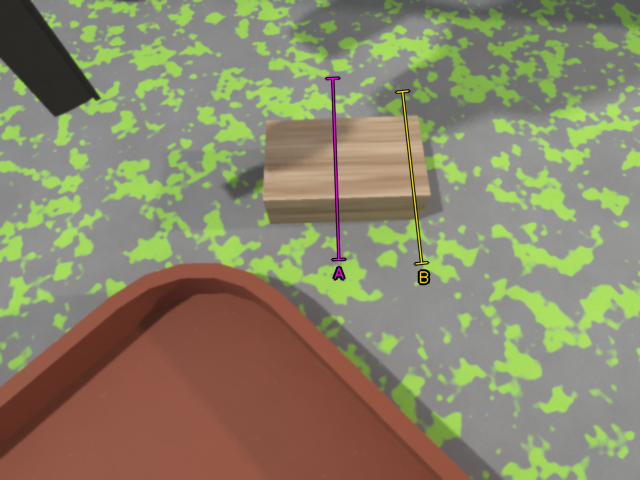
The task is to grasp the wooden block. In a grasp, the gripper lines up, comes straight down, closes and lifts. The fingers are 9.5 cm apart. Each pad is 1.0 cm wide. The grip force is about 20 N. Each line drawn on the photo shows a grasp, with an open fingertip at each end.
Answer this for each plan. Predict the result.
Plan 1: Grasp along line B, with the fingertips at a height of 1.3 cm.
It's held firmly, and lifts cleanly.
